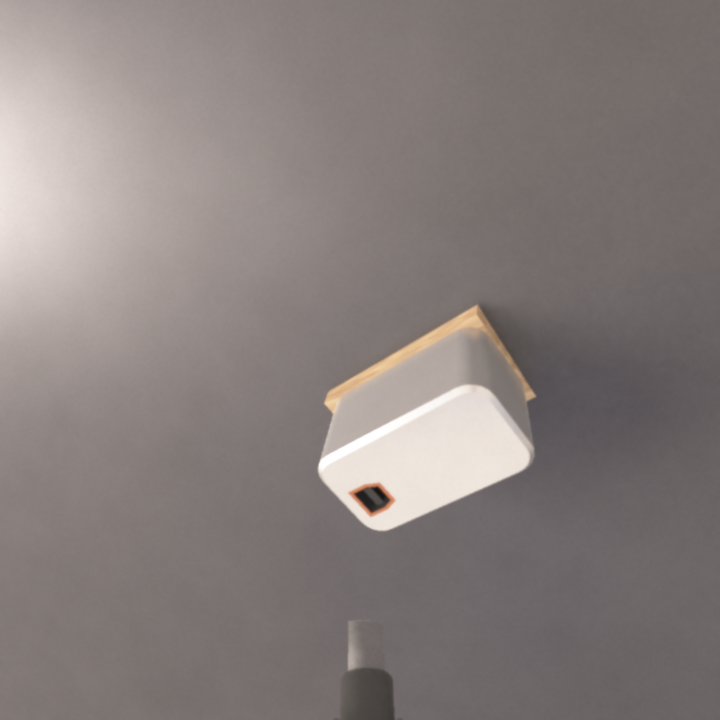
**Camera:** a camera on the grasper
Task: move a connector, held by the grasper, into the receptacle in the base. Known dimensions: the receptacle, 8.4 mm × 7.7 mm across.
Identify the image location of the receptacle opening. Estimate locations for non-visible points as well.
(373, 498)

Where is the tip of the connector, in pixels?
(365, 630)

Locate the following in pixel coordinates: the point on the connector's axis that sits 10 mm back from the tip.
(366, 676)

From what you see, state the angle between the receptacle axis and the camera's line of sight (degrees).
44

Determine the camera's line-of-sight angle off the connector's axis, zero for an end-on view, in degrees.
58

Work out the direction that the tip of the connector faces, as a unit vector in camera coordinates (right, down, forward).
[0.00, -0.57, 0.82]

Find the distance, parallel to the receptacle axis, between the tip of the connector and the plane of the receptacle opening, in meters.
0.0427 m

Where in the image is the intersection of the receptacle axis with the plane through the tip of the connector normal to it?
(351, 636)

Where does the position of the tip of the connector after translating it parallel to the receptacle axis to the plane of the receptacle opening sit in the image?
(385, 492)

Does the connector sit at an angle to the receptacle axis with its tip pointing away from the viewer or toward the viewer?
toward

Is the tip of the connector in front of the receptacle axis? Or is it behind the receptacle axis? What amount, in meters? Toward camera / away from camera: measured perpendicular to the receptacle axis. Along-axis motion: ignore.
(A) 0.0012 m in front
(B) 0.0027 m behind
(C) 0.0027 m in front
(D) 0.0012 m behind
C

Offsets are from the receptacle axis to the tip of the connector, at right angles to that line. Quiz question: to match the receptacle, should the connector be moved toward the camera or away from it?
Away from it

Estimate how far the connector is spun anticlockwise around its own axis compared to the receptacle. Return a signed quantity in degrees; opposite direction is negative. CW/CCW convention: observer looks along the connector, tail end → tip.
-38

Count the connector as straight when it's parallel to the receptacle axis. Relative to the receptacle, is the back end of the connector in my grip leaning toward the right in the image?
Yes

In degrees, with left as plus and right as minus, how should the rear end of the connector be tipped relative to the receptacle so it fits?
+8°
